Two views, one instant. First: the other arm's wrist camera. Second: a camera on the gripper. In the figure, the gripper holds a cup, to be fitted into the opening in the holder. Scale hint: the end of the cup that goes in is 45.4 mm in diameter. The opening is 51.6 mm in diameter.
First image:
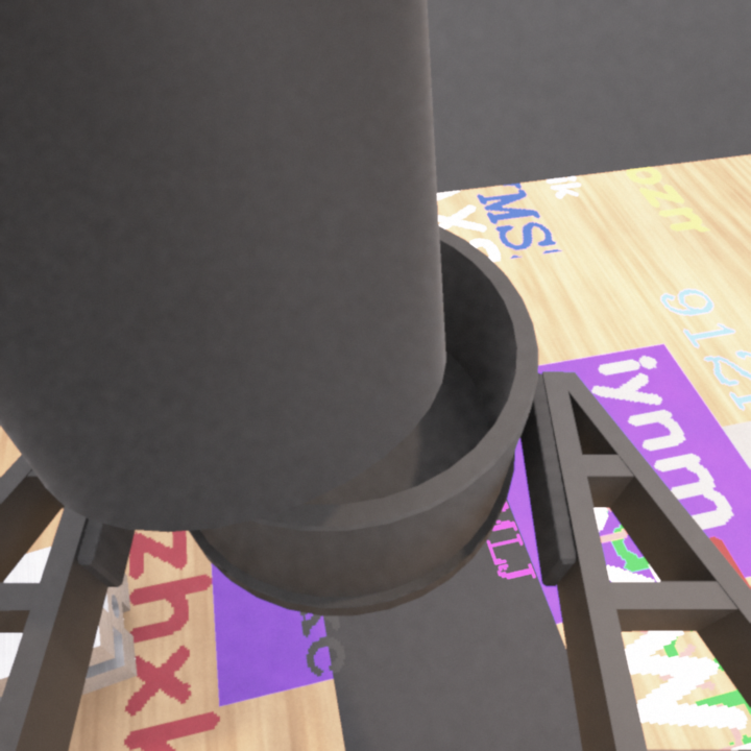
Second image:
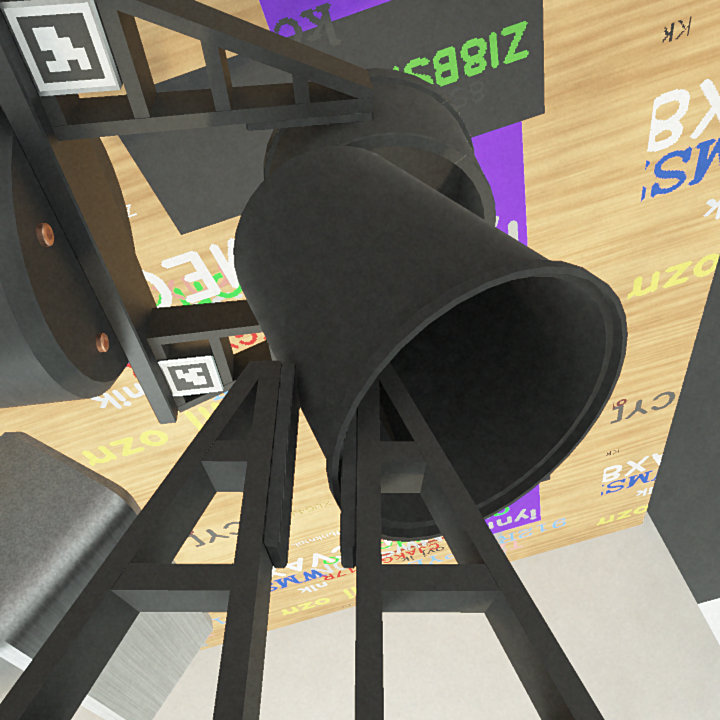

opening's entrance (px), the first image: [334, 335]
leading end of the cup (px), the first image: [245, 371]
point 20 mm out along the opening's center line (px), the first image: [324, 225]
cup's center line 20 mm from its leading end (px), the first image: [187, 200]
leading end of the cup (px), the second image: [330, 245]
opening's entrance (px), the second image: [385, 240]
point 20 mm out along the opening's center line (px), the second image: [399, 292]
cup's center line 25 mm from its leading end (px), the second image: [378, 298]
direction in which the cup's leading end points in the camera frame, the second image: [-0.43, -0.56, 0.71]
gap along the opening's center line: 11.3 mm
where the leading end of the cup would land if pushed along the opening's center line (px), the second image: [326, 217]
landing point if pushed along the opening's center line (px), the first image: [260, 423]

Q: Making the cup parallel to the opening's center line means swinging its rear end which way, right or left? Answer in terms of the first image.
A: right

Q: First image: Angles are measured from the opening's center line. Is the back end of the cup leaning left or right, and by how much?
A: Left, 4°

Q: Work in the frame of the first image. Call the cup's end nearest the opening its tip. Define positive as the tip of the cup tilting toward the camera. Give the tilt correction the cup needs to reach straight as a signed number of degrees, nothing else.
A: -20

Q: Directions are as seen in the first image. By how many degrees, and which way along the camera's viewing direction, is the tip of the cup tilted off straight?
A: 20° toward the camera

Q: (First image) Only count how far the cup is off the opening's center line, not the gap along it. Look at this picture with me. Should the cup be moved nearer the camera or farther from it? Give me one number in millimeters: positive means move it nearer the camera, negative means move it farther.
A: -12.3 mm

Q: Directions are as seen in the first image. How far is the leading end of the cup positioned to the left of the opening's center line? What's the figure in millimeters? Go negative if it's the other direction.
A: 11.8

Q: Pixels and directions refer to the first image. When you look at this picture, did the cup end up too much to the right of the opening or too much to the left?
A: left
